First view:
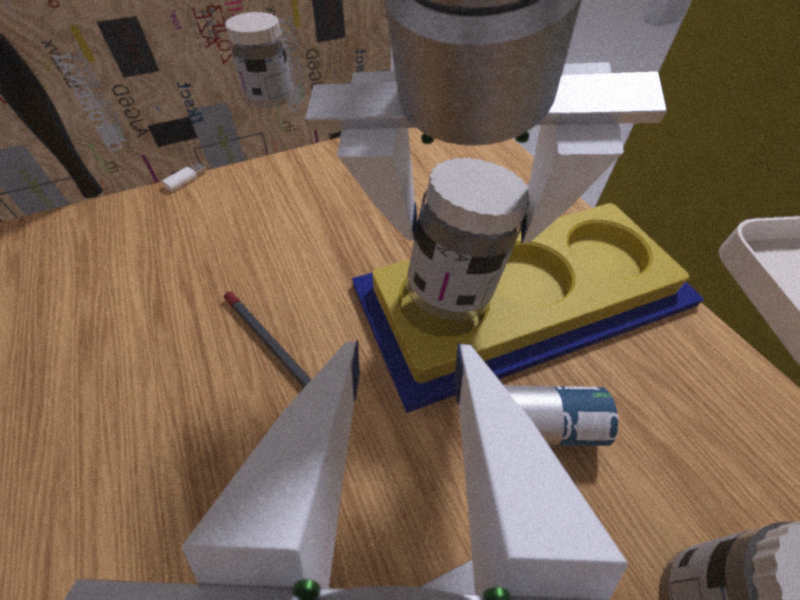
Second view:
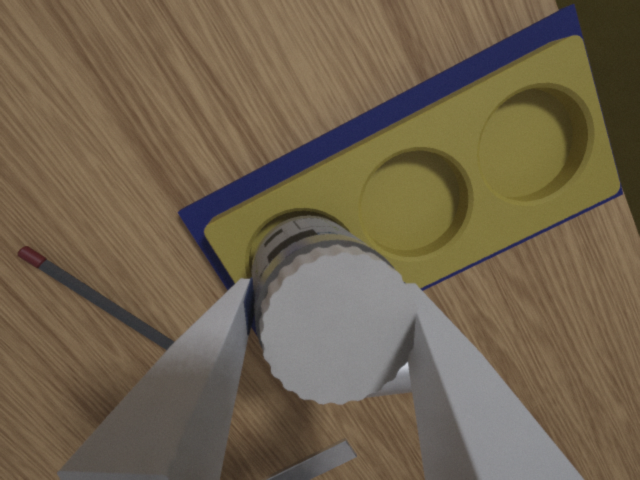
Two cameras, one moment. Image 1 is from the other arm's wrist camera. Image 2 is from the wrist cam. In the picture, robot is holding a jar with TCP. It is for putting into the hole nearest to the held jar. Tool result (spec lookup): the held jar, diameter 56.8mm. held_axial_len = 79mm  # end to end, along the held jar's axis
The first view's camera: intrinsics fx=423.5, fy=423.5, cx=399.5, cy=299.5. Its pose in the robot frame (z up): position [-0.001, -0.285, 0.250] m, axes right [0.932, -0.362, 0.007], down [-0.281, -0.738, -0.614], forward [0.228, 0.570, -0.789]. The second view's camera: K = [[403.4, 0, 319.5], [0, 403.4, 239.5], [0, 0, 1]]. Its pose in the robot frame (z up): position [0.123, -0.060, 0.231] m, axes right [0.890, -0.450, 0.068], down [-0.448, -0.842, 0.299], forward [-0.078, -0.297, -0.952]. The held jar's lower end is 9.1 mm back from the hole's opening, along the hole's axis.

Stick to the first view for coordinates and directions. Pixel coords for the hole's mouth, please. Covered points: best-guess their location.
(443, 298)

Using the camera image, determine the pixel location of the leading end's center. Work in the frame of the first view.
(448, 289)

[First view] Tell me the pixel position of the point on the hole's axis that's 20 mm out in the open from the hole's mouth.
(446, 278)

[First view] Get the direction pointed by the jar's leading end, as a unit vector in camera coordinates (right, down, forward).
[-0.13, 0.68, 0.72]

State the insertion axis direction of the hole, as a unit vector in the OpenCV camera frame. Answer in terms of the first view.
[-0.01, 0.61, 0.79]

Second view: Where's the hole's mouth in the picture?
(302, 263)

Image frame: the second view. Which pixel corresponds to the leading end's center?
(306, 269)

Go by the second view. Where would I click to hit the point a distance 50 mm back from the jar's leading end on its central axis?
(325, 301)

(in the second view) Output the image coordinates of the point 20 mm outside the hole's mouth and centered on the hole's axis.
(303, 278)

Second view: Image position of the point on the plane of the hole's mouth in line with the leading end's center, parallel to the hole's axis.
(306, 262)

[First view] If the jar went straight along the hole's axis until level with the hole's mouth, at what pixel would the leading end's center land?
(446, 297)

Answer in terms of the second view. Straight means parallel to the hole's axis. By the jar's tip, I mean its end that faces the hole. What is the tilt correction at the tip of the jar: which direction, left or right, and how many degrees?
Right, 7.1°

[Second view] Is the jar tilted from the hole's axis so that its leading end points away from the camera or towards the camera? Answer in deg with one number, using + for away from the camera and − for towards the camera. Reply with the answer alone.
5.6

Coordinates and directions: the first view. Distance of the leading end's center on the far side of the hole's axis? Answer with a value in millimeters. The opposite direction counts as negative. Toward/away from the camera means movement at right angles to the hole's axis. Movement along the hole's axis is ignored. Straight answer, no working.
1
